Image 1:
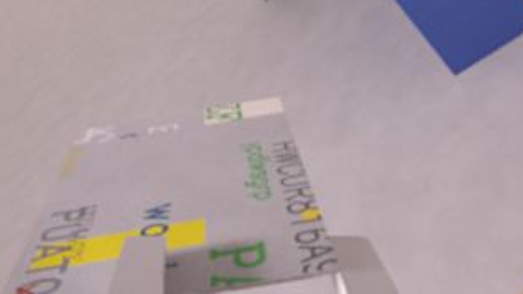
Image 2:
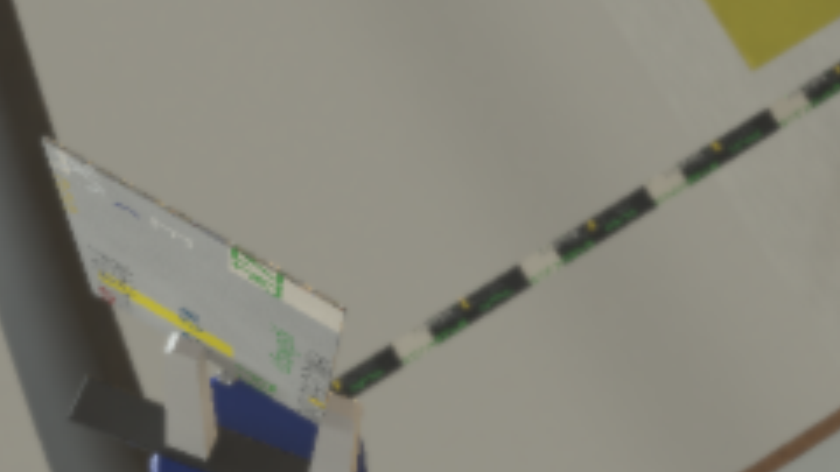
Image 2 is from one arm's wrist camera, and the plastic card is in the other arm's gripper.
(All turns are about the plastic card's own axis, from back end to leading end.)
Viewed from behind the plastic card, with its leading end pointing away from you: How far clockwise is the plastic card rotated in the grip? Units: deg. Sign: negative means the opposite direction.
-10
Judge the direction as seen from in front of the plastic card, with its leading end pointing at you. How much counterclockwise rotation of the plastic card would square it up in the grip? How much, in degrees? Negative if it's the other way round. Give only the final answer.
10
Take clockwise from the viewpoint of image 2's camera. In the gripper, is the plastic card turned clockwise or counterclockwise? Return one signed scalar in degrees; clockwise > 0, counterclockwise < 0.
10
